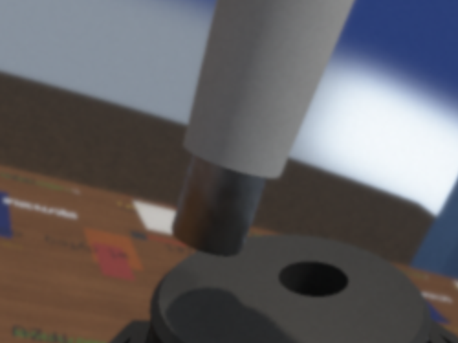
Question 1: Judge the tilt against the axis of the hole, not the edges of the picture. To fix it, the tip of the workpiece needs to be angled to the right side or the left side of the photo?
It needs to be angled to the right side.
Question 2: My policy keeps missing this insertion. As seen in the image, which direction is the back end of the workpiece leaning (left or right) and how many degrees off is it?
Right, 17 degrees
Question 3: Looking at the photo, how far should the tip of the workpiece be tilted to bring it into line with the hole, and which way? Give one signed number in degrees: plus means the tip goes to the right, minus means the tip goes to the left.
17°
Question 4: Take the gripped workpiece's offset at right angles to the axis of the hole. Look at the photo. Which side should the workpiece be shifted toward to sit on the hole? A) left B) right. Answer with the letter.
B
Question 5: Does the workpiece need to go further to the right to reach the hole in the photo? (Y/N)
Y
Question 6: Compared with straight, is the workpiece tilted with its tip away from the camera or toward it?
It's tilted with its tip toward the camera.
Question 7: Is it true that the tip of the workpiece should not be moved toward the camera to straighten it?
Yes
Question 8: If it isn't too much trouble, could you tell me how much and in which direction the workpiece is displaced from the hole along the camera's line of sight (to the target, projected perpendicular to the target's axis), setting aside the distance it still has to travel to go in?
4 mm toward the camera
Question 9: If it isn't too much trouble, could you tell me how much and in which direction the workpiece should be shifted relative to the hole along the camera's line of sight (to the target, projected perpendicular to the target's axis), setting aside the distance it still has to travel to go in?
4 mm away from the camera
